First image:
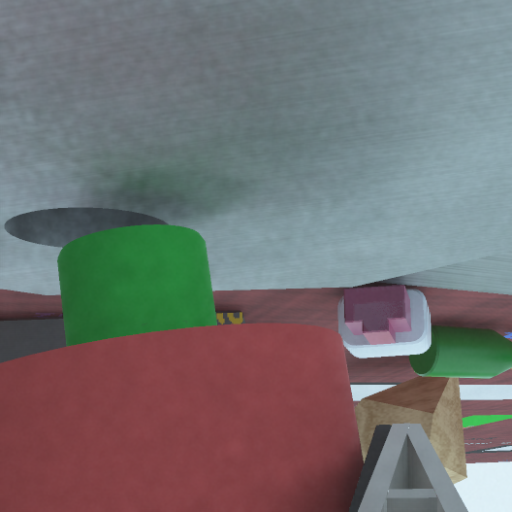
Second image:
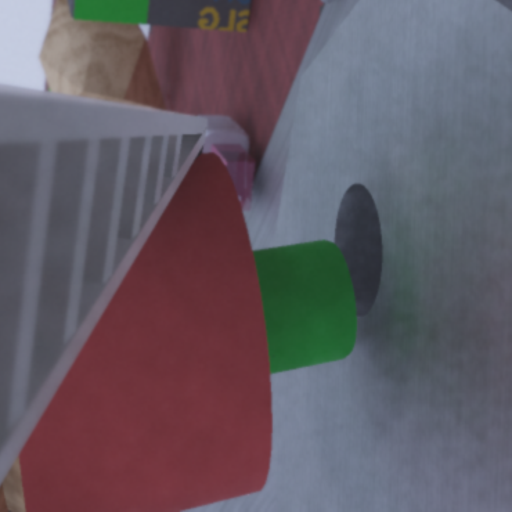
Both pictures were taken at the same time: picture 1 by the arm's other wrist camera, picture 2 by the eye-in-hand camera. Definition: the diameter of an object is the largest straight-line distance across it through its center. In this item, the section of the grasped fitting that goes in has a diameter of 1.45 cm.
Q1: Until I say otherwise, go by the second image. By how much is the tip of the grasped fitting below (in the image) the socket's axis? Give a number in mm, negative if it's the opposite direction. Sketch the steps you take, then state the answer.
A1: Tip at (337, 297), socket at (356, 249)
Gap along the axis ≈ 2.7 mm
Pushed straight in, it lands at (358, 296)
Its miss has a component of 47.4 px toward the bottom of the picture
Scale that way ≈ 8.22 px/mm
Offset = 47.4 / 8.22 = 5.8 mm
=> +5.8
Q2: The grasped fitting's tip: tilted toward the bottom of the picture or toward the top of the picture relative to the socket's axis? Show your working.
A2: Tip at (337, 297)
20 mm back along its center line: (169, 328)
If it were straight, that would be at (170, 306)
The difference has a component of 21.9 px toward the bottom of the picture
At about 9.04 px/mm, that's 21.9 / 9.04 = 2.4 mm
Its back end leans asin(2.4 / 20) = 7° that way, so its tip points toward the top of the picture
=> Up
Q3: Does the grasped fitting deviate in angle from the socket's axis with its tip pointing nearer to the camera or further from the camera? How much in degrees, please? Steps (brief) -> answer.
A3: If it were straight, the grasped fitting would be seen about 70° from end-on
It's seen about 74° from end-on
Its back end leans 74 - 70 = 4° further from the camera, so its tip points nearer to the camera
=> 4° nearer
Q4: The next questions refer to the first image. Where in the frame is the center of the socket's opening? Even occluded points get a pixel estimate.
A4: (90, 229)
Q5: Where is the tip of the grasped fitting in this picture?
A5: (132, 246)
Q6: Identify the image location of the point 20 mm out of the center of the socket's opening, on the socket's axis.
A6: (84, 422)
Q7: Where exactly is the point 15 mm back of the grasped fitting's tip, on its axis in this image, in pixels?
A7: (150, 390)
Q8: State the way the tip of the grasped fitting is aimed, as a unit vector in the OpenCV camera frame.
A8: [-0.20, -0.95, 0.24]
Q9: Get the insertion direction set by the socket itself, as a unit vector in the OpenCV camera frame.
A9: [-0.07, -0.96, 0.25]
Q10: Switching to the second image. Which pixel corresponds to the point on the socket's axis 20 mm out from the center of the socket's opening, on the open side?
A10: (194, 254)
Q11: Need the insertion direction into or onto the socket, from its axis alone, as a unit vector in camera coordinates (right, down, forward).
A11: [0.91, 0.03, 0.42]
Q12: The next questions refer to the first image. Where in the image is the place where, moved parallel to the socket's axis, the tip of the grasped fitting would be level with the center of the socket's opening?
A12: (132, 220)
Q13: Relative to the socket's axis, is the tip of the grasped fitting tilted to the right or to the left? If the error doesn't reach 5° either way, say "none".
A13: Left
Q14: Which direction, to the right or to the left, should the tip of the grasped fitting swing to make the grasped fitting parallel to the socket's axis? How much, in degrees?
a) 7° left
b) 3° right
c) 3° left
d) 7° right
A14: d
